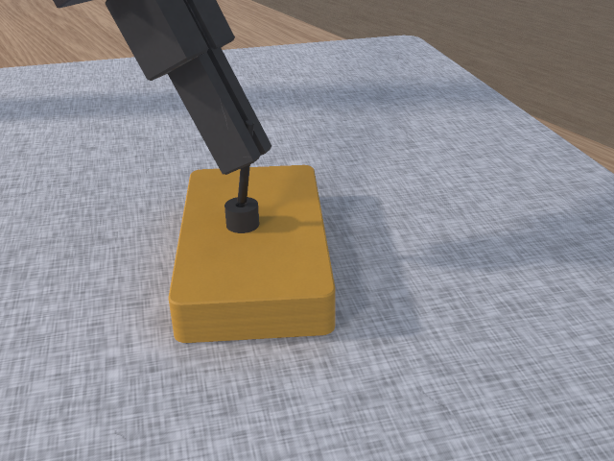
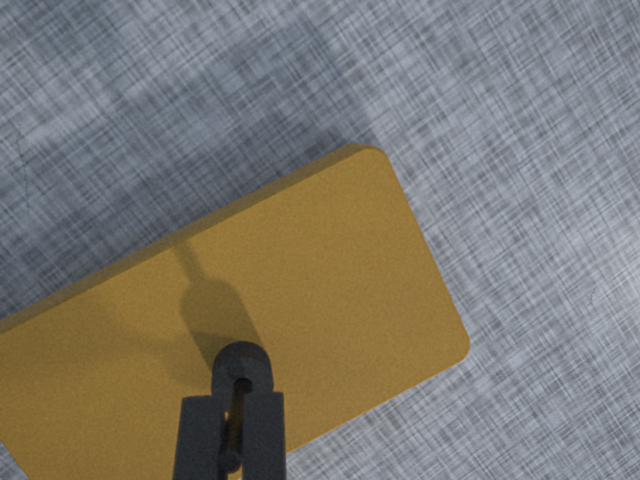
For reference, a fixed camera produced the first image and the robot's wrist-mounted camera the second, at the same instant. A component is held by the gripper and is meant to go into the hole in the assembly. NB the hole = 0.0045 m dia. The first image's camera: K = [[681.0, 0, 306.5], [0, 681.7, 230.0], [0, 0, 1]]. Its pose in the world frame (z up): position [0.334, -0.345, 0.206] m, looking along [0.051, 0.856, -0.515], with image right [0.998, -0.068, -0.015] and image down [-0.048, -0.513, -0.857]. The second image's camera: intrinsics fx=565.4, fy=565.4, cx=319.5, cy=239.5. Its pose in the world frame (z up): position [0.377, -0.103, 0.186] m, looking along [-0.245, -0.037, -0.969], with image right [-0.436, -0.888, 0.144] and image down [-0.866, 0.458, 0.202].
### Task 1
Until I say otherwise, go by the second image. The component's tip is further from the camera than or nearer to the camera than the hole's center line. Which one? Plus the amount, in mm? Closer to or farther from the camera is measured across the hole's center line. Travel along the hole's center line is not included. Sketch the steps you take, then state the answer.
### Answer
The second image: tip at (243, 387), hole at (242, 386)
The first image: tip at (242, 201), hole at (241, 204)
Let g be the gap along the axis, d the offset away from the second image's camera, and s the offset to the right in the second image
s ≈ 0.1 mm
In the second image it looks 0.2 mm out along the axis: 0.44 g + 0.9 d = 0.2
In the first image it looks 1.1 mm out along the axis: 0.88 g + 0.23 d - 0.42 s = 1.1
Solving: g = 1.4 mm, d = -0.5 mm
=> 0.5 mm nearer
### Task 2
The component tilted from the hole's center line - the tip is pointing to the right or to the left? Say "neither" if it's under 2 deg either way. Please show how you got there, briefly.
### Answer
Tip at (243, 387)
30 mm back along its center line: (233, 442)
If it were straight, that would be at (245, 461)
The difference has a component of 11.4 px to the left
At about 5.46 px/mm, that's 11.4 / 5.46 = 2.1 mm
Its back end leans asin(2.1 / 30) = 4° that way, so its tip points to the right
=> Right
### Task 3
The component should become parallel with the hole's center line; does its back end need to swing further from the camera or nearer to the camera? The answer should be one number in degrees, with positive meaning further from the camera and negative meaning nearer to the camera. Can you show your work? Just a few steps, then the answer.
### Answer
If it were straight, the component would be seen about 26° from end-on
It's seen about 19° from end-on
Its back end leans 26 - 19 = 7° nearer to the camera, so its tip points further from the camera
=> 7
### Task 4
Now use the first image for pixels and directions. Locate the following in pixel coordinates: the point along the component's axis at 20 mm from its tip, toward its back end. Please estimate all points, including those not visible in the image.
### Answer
(245, 161)
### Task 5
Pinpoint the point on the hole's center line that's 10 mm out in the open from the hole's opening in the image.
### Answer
(239, 184)
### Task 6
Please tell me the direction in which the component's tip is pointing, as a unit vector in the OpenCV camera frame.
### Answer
[-0.13, 0.86, 0.50]
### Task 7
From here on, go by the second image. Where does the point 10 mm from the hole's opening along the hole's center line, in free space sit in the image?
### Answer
(243, 407)
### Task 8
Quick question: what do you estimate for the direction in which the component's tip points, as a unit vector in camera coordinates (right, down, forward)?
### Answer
[-0.07, -0.08, 0.99]
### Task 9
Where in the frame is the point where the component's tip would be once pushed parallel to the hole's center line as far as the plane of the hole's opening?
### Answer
(242, 385)
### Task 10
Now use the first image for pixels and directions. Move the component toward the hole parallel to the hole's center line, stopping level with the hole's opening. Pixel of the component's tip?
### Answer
(242, 204)
